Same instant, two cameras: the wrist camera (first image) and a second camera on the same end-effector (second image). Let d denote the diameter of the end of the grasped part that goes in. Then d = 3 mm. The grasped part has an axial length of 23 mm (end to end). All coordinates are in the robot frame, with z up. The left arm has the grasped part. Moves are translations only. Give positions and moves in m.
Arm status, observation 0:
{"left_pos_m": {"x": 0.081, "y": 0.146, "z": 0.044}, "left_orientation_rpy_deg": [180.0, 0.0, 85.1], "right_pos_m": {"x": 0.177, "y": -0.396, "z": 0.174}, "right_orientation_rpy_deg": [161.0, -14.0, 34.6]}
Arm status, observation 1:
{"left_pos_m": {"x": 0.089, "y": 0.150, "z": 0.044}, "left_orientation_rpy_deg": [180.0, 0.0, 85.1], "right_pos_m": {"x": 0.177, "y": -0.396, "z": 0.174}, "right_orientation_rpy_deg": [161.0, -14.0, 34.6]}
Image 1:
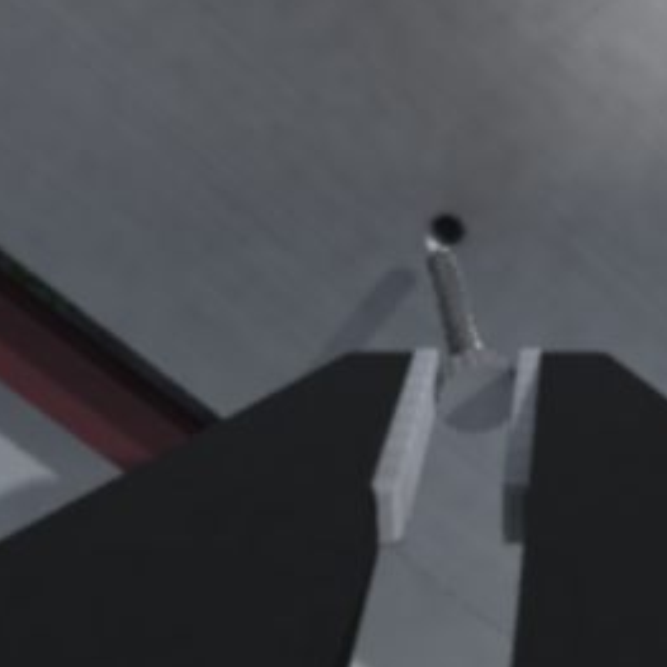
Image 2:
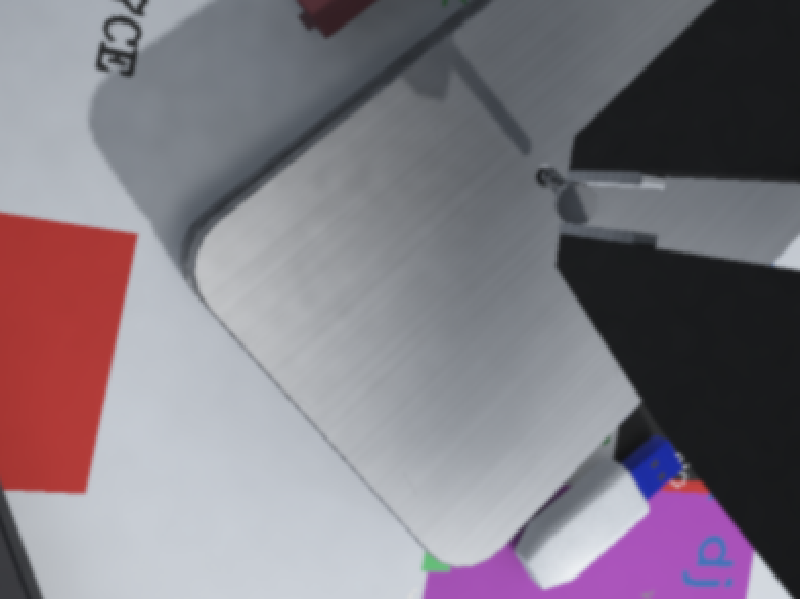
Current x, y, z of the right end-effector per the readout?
{"x": 0.177, "y": -0.396, "z": 0.174}
